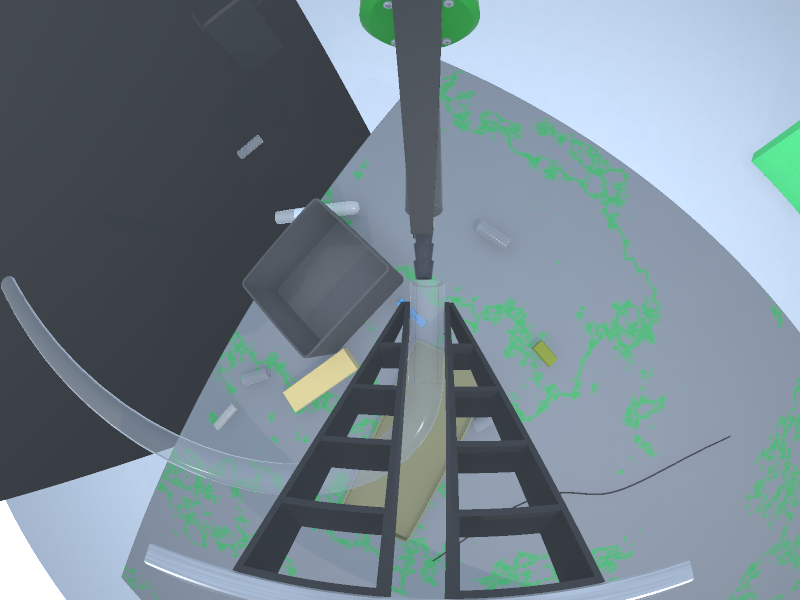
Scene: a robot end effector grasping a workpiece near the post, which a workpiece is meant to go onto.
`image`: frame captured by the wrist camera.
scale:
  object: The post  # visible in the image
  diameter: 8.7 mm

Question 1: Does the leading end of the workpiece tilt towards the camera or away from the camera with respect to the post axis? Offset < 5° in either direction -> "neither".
neither

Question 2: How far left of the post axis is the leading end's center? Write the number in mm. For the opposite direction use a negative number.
-1.7

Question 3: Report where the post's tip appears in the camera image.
(423, 278)

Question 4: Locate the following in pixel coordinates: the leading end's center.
(427, 283)

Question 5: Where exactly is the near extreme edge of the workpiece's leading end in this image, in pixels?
(427, 279)

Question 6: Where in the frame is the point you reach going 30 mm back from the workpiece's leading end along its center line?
(426, 357)

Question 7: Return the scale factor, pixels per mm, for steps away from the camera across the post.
0.6

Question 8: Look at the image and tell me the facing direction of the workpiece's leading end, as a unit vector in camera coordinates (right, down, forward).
[0.03, -0.98, 0.19]

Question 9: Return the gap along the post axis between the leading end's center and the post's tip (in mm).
2.7 mm

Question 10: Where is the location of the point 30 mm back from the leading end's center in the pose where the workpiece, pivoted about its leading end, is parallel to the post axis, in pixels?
(426, 358)
